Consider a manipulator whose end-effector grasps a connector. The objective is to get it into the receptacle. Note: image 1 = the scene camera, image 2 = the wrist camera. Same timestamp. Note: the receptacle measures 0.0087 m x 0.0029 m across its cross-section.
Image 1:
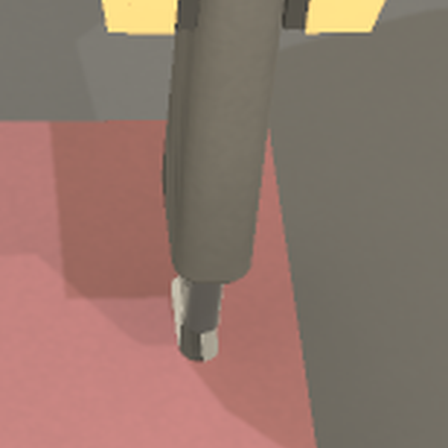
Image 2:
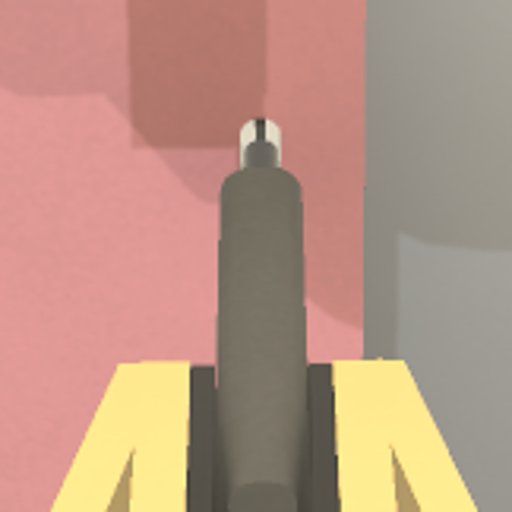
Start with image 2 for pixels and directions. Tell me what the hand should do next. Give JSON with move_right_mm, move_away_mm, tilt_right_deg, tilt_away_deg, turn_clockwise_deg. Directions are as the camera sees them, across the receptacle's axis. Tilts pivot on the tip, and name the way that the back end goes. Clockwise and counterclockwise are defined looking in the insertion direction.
{"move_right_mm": 0.0, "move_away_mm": 0.1, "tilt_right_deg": 0, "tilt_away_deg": 0, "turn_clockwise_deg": 0}
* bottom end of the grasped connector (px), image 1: (197, 293)
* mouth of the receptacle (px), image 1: (194, 317)
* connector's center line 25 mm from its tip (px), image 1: (226, 32)
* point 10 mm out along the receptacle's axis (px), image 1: (206, 218)
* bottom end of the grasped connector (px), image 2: (261, 188)
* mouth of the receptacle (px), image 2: (260, 171)
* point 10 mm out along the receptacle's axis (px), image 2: (261, 246)
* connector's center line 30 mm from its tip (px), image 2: (262, 444)
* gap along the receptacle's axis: 2 mm
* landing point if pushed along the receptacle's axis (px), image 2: (261, 170)
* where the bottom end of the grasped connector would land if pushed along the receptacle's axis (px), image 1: (195, 316)
